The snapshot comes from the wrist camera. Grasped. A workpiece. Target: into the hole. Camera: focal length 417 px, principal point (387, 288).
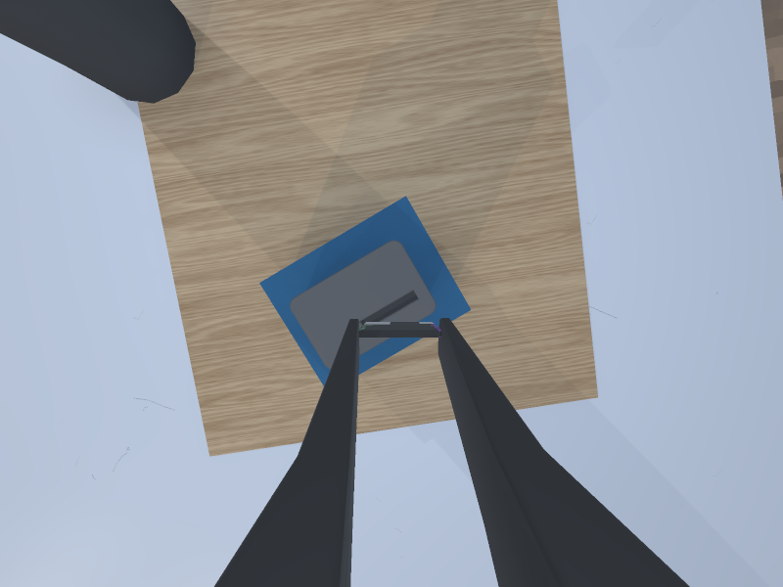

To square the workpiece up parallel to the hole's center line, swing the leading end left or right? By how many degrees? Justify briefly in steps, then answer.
Leading end at (398, 324)
30 mm back along its center line: (399, 333)
If it were straight, that would be at (403, 343)
The difference has a component of 3.4 px left
At about 3.41 px/mm, that's 3.4 / 3.41 = 1.0 mm
Its tail end leans asin(1.0 / 30) = 2° that way, so its leading end points right
So: 2° left
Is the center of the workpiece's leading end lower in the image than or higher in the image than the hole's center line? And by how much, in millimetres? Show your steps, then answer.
Leading end at (398, 324), hole at (389, 310)
Gap along the axis ≈ 23.6 mm
Pushed straight in, it lands at (396, 314)
Its miss has a component of 4.3 px down in the image
Scale that way ≈ 2.35 px/mm
Offset = 4.3 / 2.35 = 1.8 mm
So: 1.8 mm lower
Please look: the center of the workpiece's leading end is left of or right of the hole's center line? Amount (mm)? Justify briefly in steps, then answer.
Leading end at (398, 324), hole at (389, 310)
Gap along the axis ≈ 23.6 mm
Pushed straight in, it lands at (396, 314)
Its miss has a component of 7.3 px right
Scale that way ≈ 2.38 px/mm
Offset = 7.3 / 2.38 = 3.1 mm
So: 3.1 mm right
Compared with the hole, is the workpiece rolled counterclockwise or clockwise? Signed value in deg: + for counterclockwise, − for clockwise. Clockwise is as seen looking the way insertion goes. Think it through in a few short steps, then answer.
Across its leading end, its midline runs from (366, 324) to (431, 324)
Matched to the hole, that would run from (370, 341) to (427, 308)
So it's rolled about 30° clockwise
So: -30
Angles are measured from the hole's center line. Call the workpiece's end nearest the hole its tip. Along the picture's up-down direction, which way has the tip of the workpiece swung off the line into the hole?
Downward
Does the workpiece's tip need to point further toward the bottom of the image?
No
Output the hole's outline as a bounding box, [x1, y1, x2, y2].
[360, 290, 418, 329]
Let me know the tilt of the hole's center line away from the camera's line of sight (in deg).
9
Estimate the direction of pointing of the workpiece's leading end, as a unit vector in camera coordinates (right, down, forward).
[0.02, 0.00, 1.00]
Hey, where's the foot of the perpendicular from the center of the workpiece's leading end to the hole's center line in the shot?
(390, 319)
